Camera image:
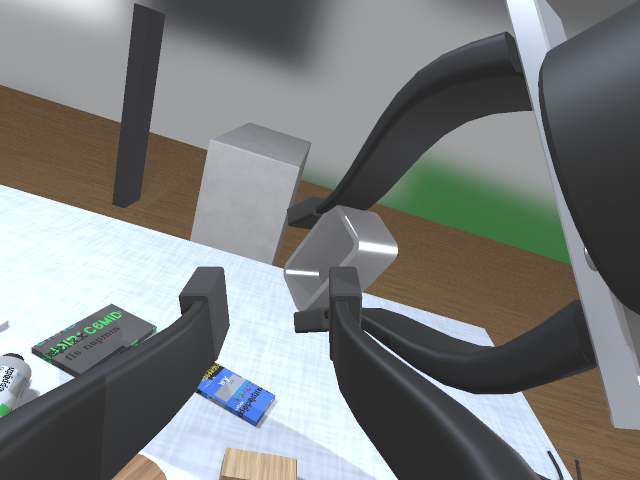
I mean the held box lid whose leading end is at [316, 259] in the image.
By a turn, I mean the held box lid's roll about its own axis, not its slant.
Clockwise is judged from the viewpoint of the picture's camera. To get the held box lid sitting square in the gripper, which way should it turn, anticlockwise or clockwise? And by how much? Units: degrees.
Clockwise, 27.8°

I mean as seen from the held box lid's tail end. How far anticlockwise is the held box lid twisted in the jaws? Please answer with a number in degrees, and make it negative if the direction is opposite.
-27.8

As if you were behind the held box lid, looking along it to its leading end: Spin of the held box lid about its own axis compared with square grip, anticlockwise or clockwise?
Clockwise

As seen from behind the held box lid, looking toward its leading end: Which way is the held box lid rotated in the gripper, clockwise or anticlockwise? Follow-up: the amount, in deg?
Clockwise, 27.8°
